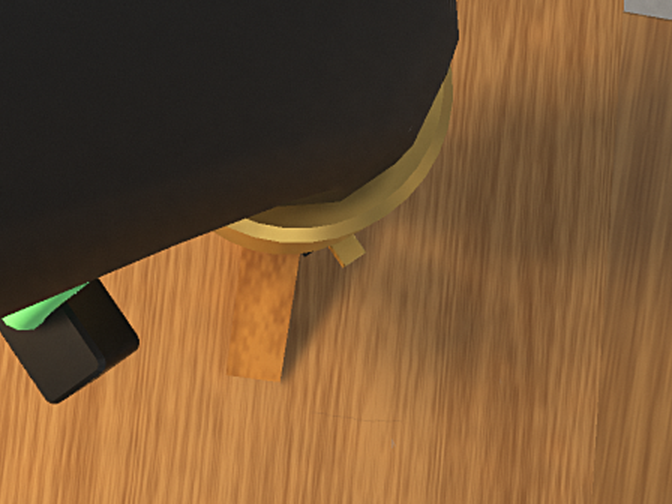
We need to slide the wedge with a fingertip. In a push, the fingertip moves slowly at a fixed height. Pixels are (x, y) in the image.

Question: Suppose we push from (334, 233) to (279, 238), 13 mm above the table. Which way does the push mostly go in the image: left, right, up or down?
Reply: left

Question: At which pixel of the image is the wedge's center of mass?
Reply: (267, 271)

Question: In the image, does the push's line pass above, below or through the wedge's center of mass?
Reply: Above it

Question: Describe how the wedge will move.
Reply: It slides, and turns counterclockwise by about 25° (seen from above).
